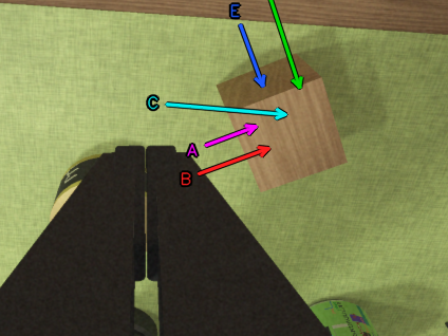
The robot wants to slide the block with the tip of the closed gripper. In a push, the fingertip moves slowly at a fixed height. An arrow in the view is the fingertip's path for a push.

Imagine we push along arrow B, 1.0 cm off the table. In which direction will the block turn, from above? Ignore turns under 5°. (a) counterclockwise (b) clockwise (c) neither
a
